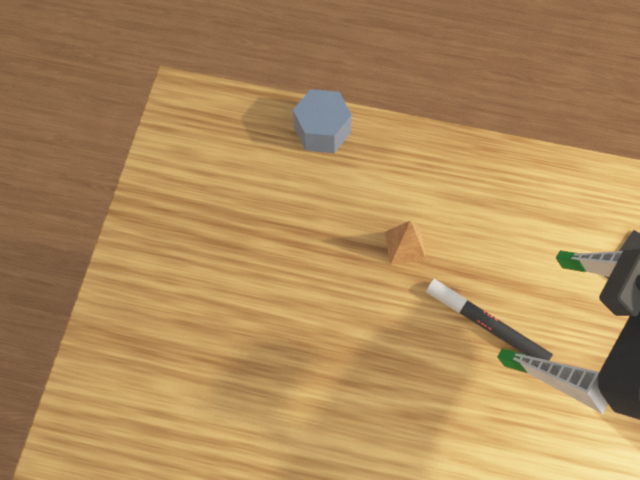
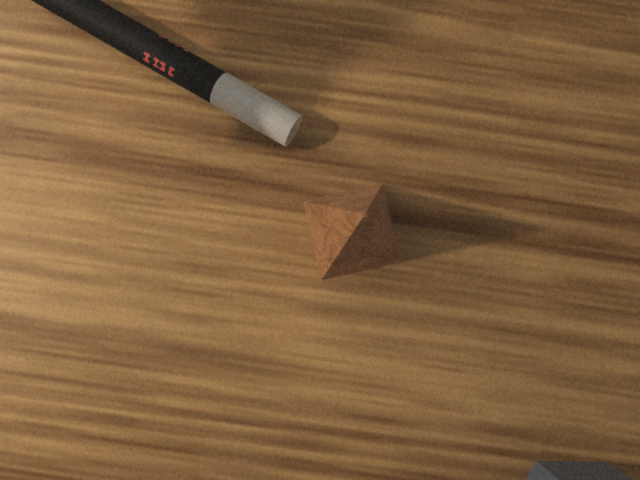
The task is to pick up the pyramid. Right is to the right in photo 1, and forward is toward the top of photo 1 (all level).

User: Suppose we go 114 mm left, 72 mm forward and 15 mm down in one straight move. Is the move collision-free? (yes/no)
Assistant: yes
